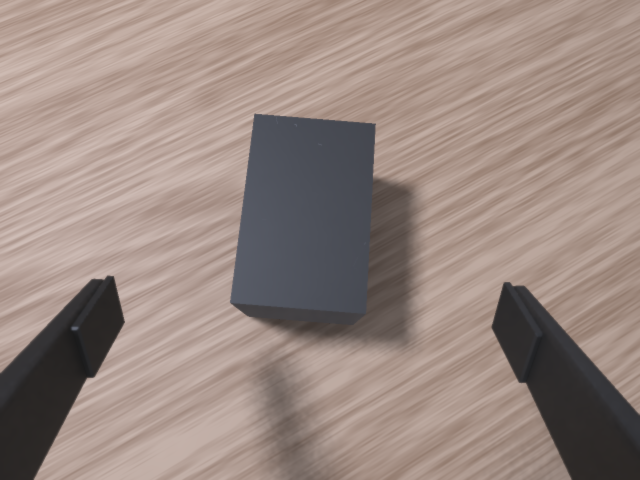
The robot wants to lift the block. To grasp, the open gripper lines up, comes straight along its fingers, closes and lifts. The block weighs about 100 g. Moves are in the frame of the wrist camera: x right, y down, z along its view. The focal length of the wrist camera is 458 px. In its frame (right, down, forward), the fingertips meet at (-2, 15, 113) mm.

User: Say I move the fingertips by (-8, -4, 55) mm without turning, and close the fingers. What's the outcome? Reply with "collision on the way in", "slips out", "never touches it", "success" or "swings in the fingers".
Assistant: success

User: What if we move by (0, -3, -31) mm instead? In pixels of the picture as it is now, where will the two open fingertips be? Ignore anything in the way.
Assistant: (43, 304) and (562, 312)

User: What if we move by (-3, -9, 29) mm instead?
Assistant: (150, 256) and (450, 261)
